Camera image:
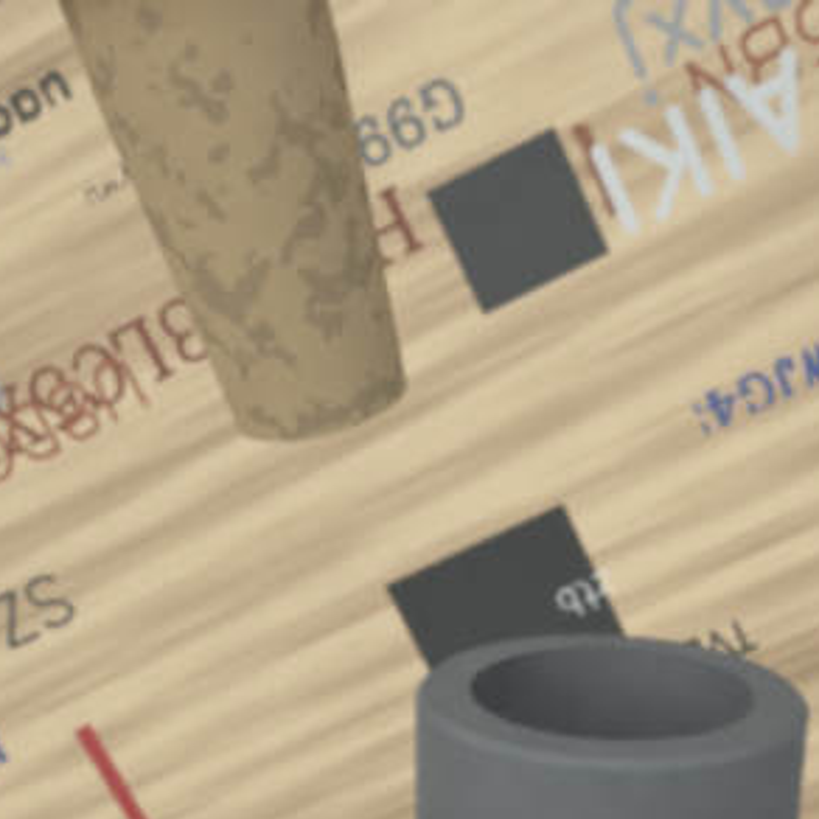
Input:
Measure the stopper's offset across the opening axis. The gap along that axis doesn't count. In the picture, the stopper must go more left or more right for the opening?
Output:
More right
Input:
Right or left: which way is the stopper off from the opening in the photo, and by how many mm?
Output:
Left, 17.2 mm
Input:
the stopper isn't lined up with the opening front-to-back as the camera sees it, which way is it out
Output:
back, away from the camera
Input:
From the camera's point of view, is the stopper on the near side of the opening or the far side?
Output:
The far side.
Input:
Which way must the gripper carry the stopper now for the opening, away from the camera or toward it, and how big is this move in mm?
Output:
Toward the camera, 29.0 mm.
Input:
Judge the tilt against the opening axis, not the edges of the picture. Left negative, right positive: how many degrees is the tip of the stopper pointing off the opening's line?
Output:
14°
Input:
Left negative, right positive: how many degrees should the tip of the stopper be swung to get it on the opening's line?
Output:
-14°
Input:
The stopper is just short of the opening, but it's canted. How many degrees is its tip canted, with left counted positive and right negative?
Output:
-14°
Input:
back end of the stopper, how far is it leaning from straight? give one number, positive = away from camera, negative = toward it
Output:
-13°
